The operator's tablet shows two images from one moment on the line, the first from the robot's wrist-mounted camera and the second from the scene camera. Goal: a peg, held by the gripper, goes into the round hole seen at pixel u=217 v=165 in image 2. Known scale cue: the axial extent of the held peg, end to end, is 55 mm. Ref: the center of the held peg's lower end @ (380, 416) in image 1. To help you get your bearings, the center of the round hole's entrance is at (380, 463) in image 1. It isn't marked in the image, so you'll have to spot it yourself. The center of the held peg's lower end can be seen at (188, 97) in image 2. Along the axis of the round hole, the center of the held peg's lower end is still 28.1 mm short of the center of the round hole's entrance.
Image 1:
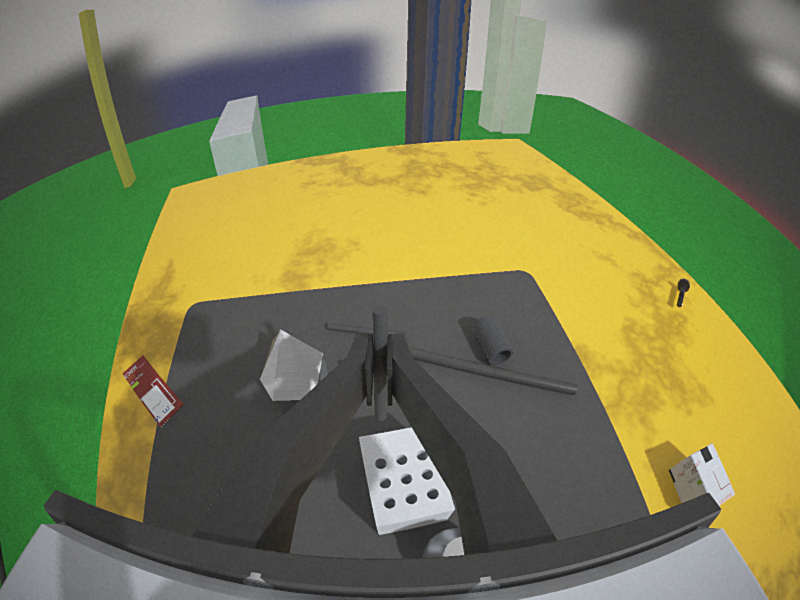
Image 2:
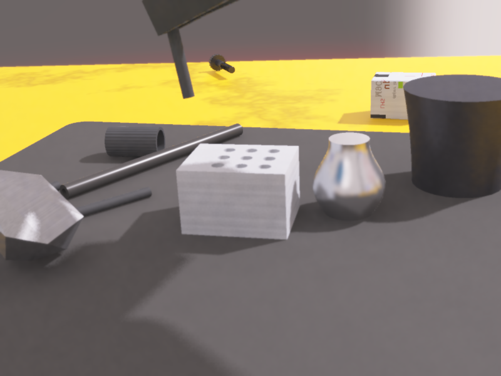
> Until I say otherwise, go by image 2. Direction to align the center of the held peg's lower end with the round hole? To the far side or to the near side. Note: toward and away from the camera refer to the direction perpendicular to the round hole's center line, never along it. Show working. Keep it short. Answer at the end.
Image 2: tip at (188, 97), round hole at (217, 165)
Image 1: tip at (380, 416), round hole at (380, 463)
Let g be the gap along the axis, d the offset away from image 2's camera, and s the offset to the right in image 2
s ≈ -9.8 mm
In image 2 it looks 28.4 mm out along the axis: 0.94 g + 0.33 d + 0.01 s = 28.4
In image 1 it looks 1.7 mm across the axis (right is positive): 0.92 d + 0.4 s = 1.7
Solving: g = 28.2 mm, d = 6.1 mm
Answer: near side
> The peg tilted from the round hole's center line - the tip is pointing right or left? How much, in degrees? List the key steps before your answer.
Tip at (188, 97)
20 mm back along its center line: (177, 48)
If it were straight, that would be at (184, 48)
The difference has a component of 7.9 px left
At about 2.51 px/mm, that's 7.9 / 2.51 = 3.1 mm
Its top leans asin(3.1 / 20) = 9° that way, so its tip points right
Answer: right, 9°
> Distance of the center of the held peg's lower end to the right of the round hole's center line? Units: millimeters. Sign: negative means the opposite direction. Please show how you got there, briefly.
Tip at (188, 97), round hole at (217, 165)
Gap along the axis ≈ 28.1 mm
Pushed straight in, it lands at (194, 162)
Its miss has a component of 23.3 px left
Scale that way ≈ 2.38 px/mm
Offset = 23.3 / 2.38 = 9.8 mm
Answer: -9.8
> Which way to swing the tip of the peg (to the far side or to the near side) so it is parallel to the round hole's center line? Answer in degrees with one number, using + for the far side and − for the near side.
6
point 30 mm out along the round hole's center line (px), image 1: (378, 439)
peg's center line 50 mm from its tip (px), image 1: (380, 322)
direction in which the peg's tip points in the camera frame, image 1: [-0.03, 0.83, 0.56]
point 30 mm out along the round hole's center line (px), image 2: (212, 94)
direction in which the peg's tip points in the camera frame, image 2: [0.21, 0.94, 0.27]
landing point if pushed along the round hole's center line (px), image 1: (382, 441)
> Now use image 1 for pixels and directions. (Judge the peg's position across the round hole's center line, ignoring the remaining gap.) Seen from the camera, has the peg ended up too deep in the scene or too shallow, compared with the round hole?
Too deep
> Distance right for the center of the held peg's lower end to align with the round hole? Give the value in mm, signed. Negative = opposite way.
-1.5
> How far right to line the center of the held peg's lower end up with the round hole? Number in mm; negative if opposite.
-1.5
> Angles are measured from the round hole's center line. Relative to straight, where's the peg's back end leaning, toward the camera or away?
It's leaning away from the camera.
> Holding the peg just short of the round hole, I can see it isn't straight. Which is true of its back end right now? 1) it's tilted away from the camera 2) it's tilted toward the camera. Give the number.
1
